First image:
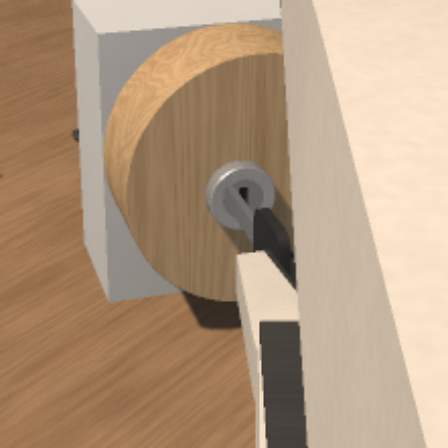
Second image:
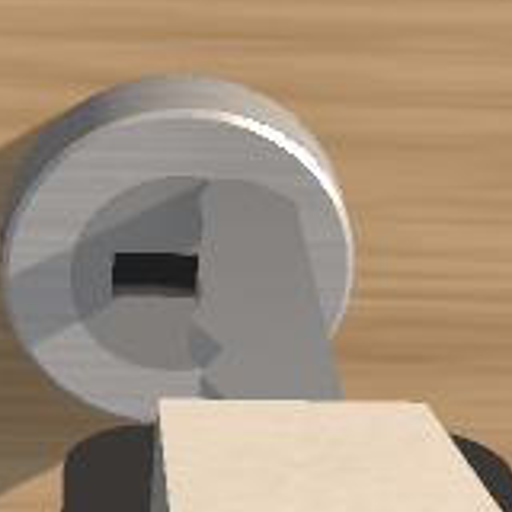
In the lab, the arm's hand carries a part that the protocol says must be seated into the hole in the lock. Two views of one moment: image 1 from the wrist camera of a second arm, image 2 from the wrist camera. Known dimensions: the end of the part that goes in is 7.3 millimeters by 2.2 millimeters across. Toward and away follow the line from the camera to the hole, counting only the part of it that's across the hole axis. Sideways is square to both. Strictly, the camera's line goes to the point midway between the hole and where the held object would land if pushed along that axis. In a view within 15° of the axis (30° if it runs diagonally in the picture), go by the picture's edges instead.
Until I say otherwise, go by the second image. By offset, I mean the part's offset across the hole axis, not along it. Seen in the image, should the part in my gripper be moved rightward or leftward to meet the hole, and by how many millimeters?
Leftward, 4 mm
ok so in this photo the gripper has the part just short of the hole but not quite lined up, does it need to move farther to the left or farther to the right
farther to the left
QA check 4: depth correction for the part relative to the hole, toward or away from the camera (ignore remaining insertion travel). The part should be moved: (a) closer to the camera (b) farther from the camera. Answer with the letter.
b
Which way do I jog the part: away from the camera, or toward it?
away
